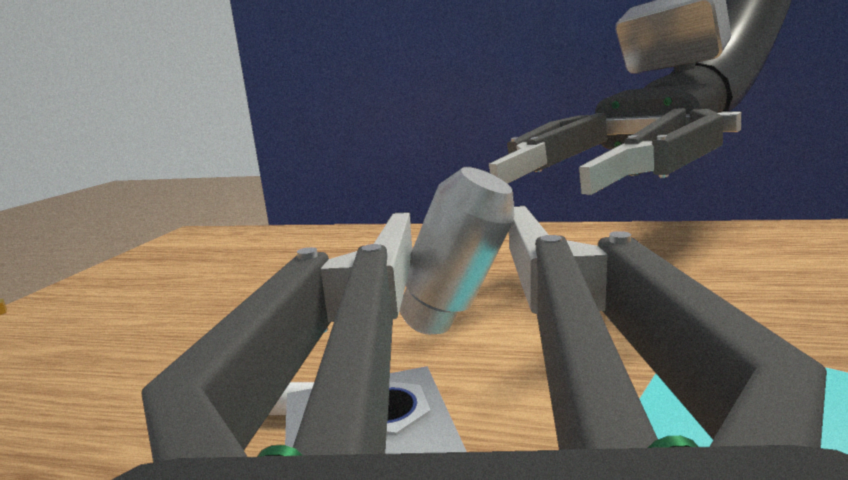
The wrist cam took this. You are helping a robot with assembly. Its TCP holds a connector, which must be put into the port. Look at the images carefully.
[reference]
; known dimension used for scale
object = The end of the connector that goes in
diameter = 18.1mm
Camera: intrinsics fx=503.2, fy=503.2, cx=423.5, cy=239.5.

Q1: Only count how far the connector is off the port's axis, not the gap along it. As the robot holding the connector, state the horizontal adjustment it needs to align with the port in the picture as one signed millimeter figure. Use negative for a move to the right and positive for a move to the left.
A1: +14.3 mm
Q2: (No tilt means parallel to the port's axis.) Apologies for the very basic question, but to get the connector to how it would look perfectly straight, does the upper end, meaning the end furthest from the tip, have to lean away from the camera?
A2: Yes
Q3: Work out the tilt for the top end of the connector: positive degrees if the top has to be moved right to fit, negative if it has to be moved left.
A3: -24°
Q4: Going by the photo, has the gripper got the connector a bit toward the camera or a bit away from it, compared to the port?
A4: A bit toward the camera, 10.6 mm.
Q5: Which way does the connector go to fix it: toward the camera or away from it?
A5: Away from the camera, 10.6 mm.
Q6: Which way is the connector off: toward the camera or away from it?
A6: Toward the camera, 10.6 mm.
